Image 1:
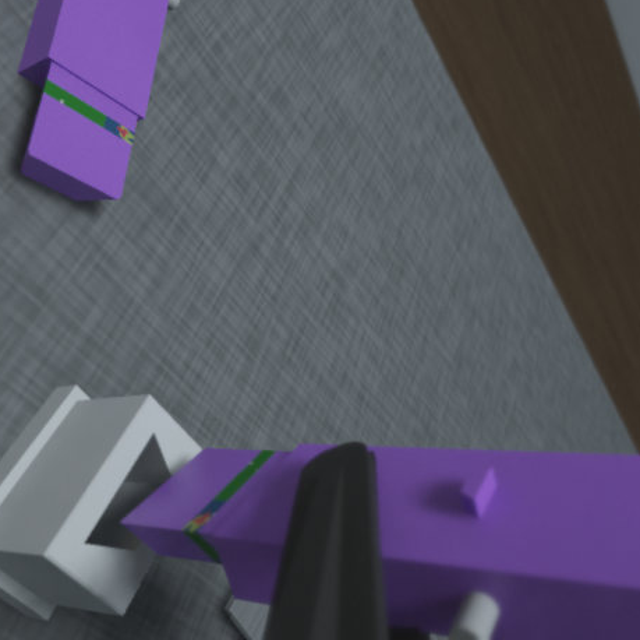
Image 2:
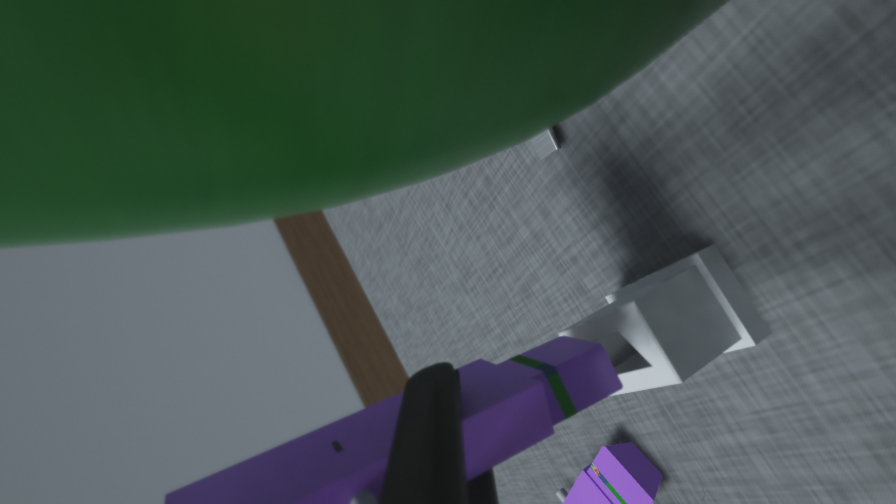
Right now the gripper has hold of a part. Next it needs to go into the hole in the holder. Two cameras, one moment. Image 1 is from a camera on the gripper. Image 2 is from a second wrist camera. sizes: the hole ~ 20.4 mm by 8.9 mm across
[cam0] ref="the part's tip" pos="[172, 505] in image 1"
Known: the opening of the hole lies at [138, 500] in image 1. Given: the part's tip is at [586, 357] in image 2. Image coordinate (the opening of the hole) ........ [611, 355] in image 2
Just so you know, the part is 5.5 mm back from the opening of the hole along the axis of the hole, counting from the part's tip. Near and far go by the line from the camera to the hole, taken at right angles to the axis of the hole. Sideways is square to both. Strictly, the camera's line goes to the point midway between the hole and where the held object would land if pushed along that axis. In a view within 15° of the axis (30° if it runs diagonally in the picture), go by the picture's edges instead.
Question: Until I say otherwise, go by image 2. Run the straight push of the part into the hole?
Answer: Not yet. Tilt the part's back end 5° toward the bottom of the picture, pivoting on its tip. Twist it 22° anticlockwise, as seen from its back end. Shift the part 0.0023 m toward the bottom of the picture. Then guide it straight in.
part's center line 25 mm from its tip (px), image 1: [301, 518]
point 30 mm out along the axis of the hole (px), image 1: [281, 505]
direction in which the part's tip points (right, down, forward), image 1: [-0.86, 0.08, 0.50]
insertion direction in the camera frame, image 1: [-0.83, 0.14, 0.55]
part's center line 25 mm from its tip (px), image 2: [491, 403]
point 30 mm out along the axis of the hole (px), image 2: [504, 423]
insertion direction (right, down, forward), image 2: [0.83, -0.35, 0.44]
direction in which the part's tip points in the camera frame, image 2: [0.86, -0.27, 0.42]
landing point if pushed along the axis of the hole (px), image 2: [604, 346]
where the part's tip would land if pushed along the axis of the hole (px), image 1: [149, 504]
